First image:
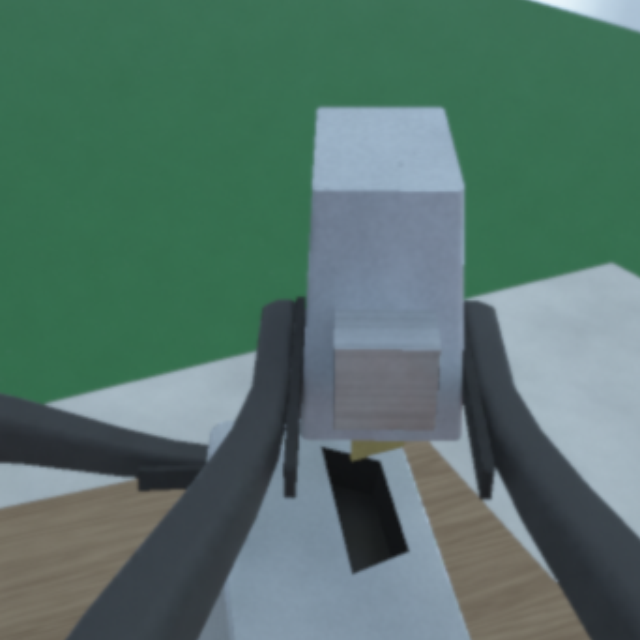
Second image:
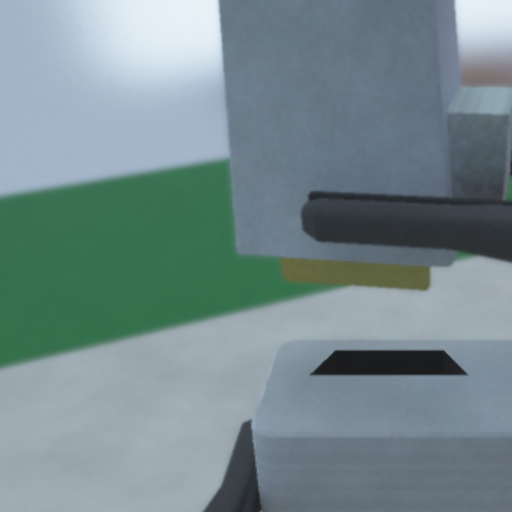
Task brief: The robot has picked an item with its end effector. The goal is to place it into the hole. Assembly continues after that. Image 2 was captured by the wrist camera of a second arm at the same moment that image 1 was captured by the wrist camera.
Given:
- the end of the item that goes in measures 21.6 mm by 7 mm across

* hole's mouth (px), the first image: [365, 504]
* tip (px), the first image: [375, 408]
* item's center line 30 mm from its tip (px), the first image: [381, 214]
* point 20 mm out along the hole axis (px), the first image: [391, 395]
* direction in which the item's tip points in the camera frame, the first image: [0.01, 0.85, 0.52]
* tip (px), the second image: [361, 275]
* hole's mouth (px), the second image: [389, 362]
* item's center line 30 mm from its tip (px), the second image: [345, 51]
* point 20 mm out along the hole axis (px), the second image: [388, 236]
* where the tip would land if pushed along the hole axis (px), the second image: [363, 362]
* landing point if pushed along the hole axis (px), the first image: [358, 483]
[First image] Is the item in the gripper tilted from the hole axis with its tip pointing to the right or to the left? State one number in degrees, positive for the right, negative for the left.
9
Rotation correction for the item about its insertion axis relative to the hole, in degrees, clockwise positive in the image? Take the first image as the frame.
-11
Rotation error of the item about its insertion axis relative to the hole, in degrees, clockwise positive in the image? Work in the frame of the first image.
+11
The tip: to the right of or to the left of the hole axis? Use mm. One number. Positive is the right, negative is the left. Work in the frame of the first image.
-2
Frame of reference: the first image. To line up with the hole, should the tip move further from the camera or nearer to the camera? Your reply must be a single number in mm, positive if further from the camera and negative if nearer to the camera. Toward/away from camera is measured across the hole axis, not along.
-4
